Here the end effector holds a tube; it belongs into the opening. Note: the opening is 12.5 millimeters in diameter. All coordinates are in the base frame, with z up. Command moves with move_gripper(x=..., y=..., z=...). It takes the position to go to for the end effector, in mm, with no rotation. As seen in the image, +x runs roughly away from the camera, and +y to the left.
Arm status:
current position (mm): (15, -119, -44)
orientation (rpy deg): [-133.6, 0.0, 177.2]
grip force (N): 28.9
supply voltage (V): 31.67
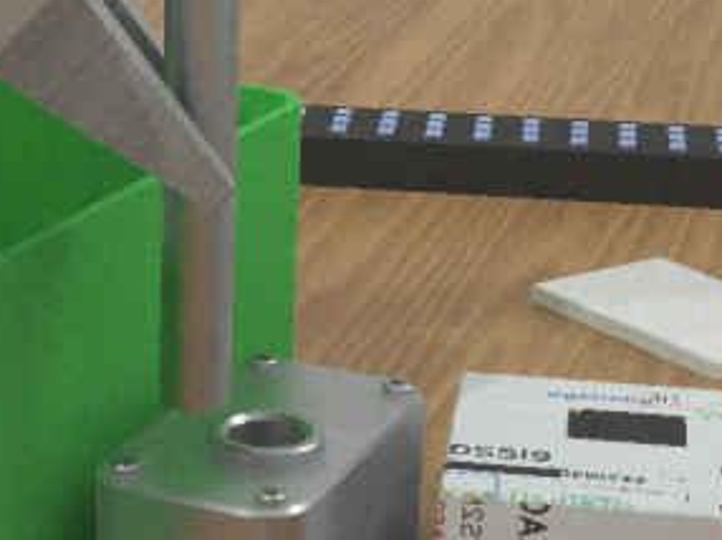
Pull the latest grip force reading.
28.9 N
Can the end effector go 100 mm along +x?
move_gripper(x=115, y=-119, z=-44)
